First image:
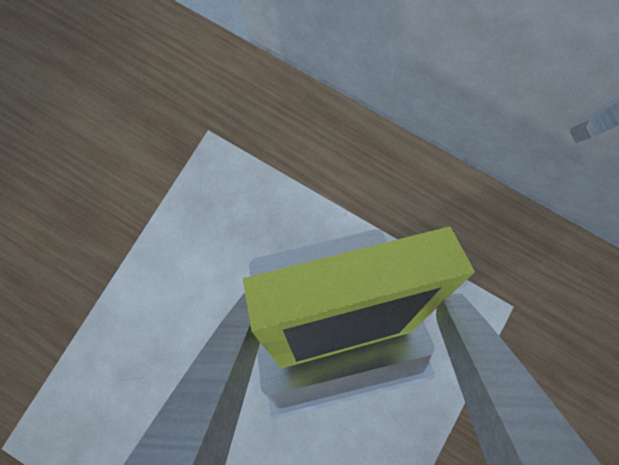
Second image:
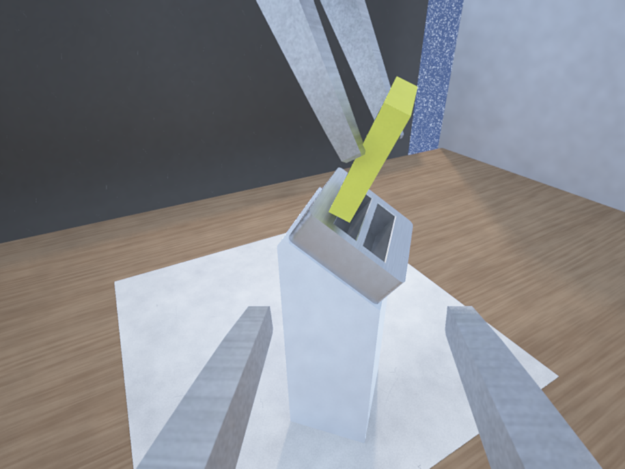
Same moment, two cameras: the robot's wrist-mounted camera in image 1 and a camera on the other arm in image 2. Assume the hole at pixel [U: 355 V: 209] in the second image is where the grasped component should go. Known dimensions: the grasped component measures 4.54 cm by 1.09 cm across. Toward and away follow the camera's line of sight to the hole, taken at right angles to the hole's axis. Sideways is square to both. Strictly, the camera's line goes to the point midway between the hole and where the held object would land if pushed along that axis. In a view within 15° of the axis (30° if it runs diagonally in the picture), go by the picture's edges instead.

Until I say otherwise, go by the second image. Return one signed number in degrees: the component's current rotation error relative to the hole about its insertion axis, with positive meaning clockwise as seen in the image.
-2

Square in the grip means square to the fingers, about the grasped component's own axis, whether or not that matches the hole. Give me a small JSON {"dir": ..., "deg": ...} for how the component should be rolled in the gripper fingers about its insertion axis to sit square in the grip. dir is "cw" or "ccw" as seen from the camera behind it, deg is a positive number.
{"dir": "cw", "deg": 17}

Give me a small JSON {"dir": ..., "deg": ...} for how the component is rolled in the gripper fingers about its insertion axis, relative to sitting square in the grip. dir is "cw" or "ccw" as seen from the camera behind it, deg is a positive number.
{"dir": "ccw", "deg": 17}

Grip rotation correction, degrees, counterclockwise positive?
-17°

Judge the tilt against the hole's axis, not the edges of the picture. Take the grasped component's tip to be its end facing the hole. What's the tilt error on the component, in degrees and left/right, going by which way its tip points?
10° right

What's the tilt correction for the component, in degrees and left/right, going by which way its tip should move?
10° left

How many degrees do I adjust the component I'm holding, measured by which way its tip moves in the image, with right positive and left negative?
-10°

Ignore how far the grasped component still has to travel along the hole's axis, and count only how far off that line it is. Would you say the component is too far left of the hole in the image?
Yes
